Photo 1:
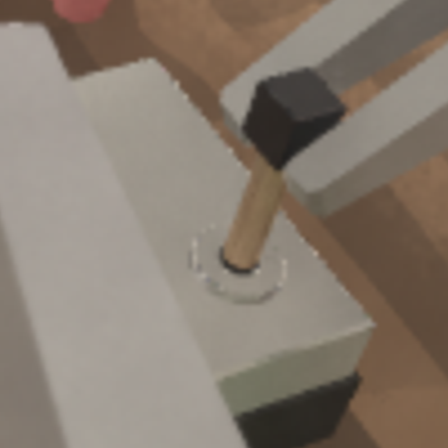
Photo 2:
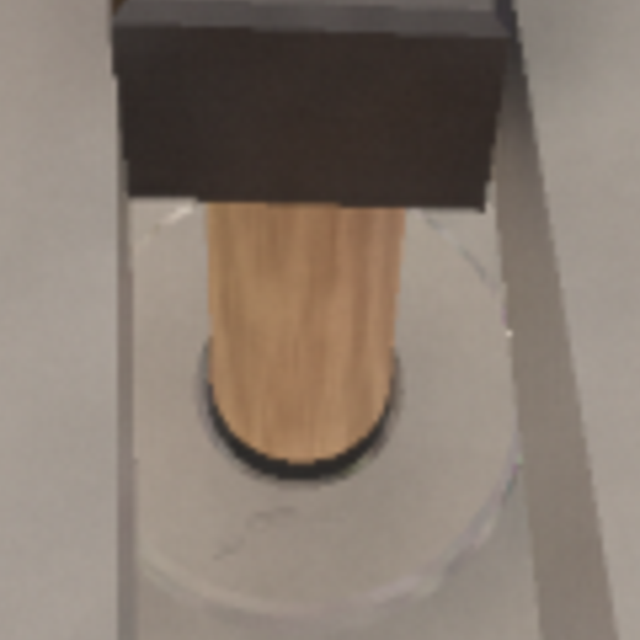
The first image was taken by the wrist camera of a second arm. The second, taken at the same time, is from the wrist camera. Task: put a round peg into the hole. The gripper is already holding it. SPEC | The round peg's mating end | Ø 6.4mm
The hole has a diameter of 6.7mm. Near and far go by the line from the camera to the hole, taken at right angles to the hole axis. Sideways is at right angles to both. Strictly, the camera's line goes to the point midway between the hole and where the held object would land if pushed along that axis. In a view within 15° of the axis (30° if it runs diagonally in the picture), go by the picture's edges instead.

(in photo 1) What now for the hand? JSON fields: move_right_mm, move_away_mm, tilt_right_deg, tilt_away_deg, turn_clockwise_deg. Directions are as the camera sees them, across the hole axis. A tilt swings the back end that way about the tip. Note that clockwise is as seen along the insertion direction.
{"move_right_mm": 0.0, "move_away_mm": 0.0, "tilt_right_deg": 0, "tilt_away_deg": 0, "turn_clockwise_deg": 0}

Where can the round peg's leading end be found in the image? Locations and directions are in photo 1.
(240, 254)

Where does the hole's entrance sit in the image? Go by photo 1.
(239, 259)

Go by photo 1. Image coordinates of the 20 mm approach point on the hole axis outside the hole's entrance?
(267, 186)

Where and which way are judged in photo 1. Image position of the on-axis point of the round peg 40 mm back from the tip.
(300, 99)

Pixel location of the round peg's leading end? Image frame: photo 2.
(300, 374)

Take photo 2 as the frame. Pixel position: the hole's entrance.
(299, 386)

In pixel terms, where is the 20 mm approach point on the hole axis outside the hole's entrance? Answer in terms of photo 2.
(305, 179)

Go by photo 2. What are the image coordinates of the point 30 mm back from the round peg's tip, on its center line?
(310, 30)

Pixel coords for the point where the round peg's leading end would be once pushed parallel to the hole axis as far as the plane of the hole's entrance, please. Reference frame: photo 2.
(300, 386)

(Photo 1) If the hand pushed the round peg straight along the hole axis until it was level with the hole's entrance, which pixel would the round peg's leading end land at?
(239, 258)
